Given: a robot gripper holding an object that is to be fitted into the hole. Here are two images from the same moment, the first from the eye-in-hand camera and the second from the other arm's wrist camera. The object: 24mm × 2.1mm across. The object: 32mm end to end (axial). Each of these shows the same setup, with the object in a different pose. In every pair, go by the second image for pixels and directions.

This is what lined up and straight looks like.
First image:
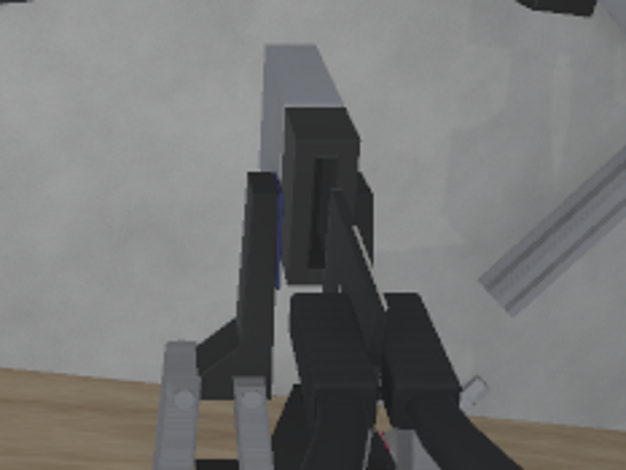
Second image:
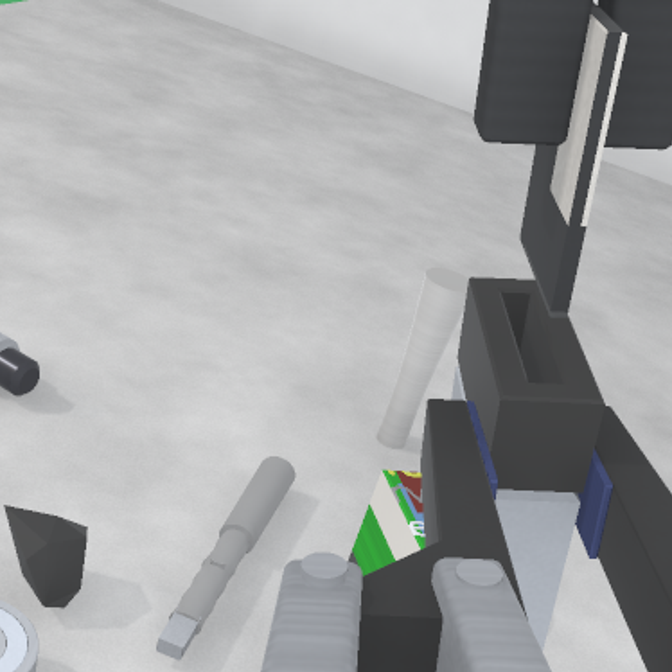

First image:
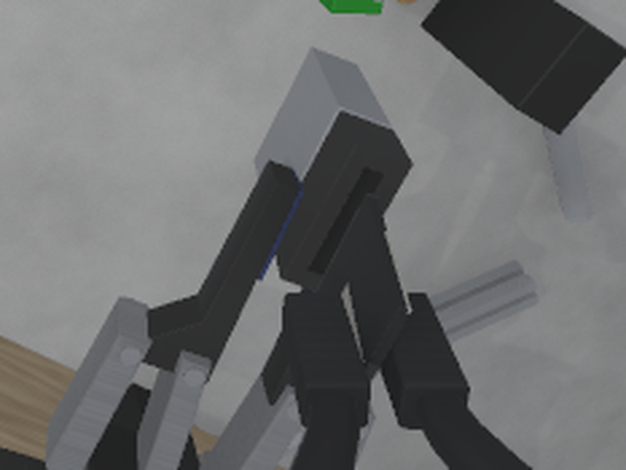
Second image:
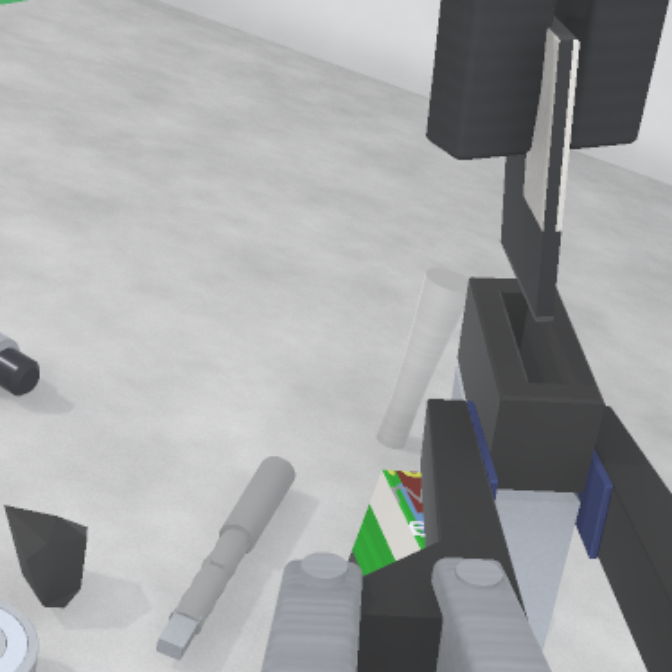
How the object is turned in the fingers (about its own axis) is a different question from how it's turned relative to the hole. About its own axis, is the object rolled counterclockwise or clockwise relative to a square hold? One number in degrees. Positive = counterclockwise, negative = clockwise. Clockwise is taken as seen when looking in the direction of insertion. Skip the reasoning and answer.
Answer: -20
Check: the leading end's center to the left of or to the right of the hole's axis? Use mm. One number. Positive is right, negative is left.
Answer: -2.0
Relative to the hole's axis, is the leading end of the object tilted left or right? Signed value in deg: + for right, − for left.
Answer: 5
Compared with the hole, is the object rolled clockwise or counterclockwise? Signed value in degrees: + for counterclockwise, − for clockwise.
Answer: 2
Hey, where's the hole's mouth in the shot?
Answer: (530, 332)
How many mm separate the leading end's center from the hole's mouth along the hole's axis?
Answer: 7.4 mm

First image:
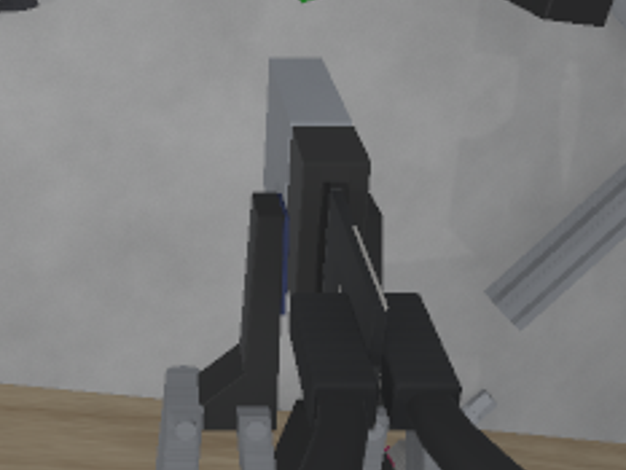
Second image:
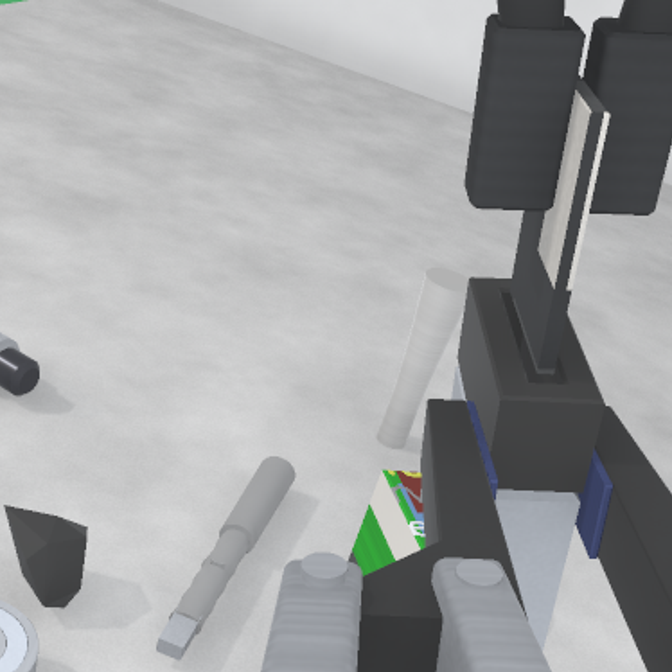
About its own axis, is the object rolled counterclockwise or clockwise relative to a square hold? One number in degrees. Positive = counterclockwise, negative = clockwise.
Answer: 0
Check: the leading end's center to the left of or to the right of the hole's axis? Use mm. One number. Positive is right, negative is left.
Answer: -0.1
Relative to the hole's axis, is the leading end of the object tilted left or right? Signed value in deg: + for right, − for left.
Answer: 0
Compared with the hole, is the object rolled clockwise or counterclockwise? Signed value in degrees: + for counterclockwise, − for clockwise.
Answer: 0
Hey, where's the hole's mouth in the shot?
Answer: (530, 332)
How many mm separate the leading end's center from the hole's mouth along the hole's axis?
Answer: 0.2 mm

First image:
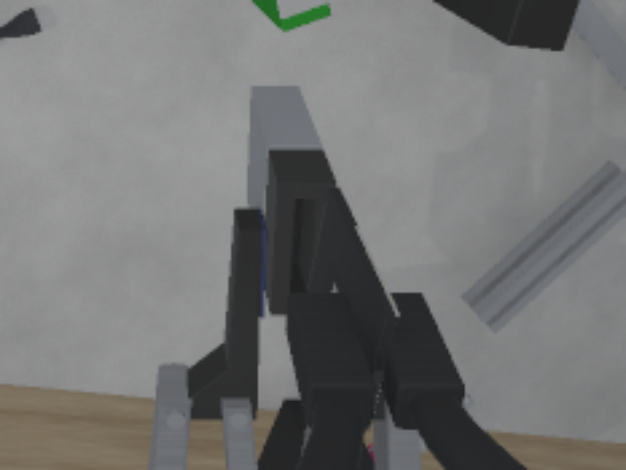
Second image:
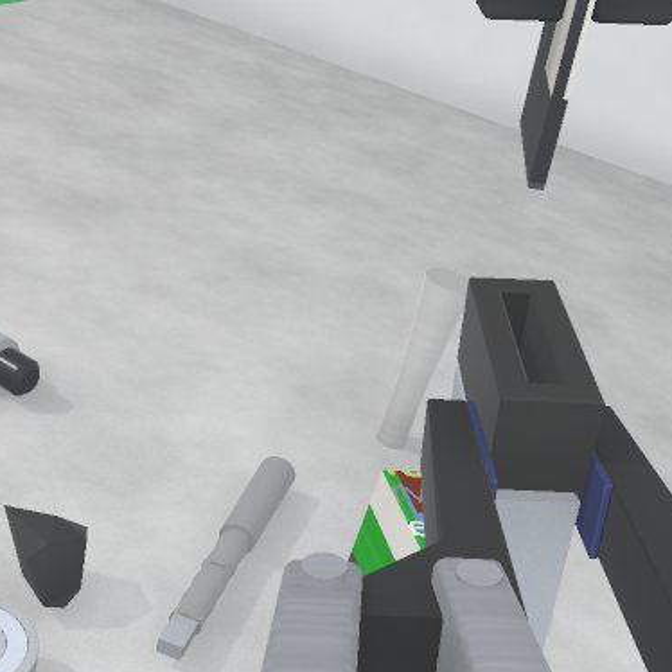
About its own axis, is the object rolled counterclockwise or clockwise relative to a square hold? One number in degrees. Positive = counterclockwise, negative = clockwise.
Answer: -6
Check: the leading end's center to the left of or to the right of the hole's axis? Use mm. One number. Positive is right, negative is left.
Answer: -4.2
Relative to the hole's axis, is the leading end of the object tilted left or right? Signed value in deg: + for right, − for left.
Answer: -5
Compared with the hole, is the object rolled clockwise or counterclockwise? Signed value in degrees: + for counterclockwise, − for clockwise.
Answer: -6
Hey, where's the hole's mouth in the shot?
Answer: (530, 332)
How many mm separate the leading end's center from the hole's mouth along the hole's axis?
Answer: 18.3 mm
